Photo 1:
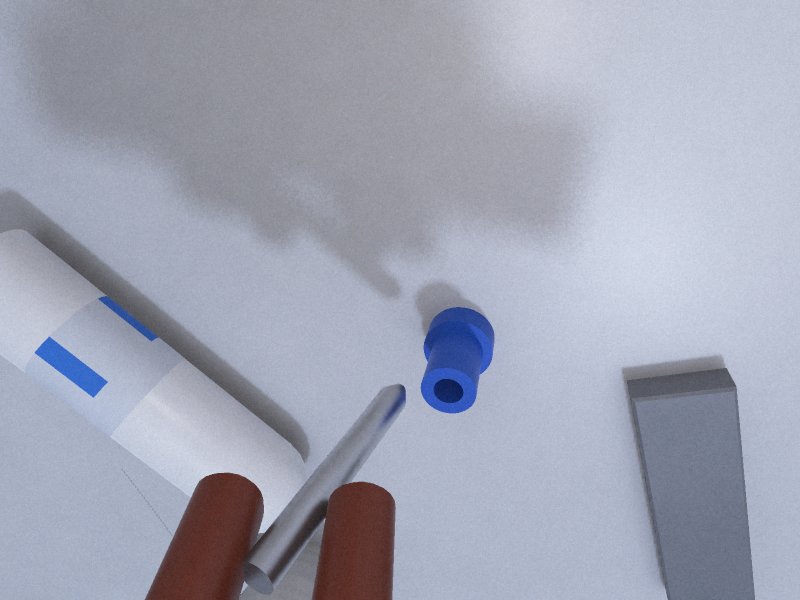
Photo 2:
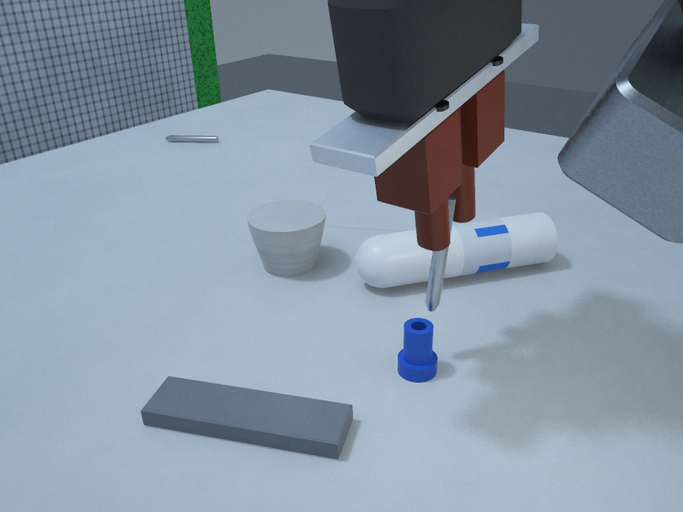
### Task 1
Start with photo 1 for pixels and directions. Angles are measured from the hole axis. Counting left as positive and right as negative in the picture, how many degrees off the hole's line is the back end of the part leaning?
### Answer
12°
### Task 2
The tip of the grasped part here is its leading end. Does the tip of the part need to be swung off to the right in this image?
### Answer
No.
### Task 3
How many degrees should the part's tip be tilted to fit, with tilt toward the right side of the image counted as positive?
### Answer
-12°
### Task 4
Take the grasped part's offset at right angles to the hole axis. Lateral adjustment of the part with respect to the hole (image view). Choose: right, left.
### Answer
Right
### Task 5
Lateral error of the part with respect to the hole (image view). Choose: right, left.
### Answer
Left
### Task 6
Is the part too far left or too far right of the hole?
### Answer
left
